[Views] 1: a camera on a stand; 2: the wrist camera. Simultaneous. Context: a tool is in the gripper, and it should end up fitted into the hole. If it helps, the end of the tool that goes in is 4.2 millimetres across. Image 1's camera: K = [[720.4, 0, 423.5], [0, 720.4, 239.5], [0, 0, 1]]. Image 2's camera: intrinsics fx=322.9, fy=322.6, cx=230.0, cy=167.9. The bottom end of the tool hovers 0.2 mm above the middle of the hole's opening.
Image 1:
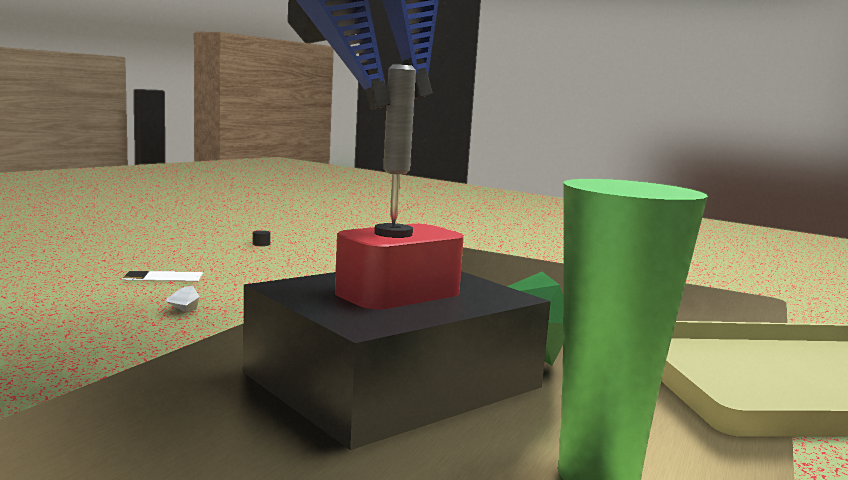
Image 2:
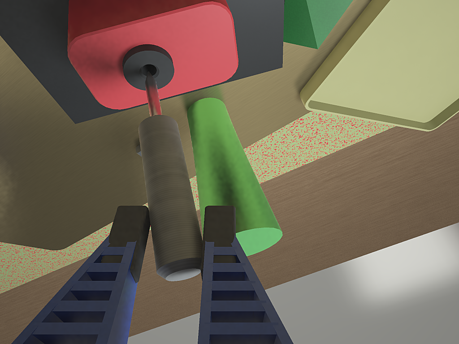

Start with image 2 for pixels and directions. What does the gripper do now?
It's lined up and straight, so guide it straight in.

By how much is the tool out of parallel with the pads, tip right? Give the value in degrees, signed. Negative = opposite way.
-14
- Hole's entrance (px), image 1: [393, 226]
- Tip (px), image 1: [393, 226]
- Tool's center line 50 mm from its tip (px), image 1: [399, 124]
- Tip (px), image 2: [148, 72]
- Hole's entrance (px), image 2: [149, 71]
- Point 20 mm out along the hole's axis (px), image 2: [155, 110]
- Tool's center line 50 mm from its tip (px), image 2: [167, 182]
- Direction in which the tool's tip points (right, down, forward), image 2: [-0.25, -0.82, 0.52]
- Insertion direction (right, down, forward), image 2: [-0.24, -0.82, 0.52]
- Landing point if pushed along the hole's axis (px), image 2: [148, 71]
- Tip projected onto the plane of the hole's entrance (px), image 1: [393, 226]
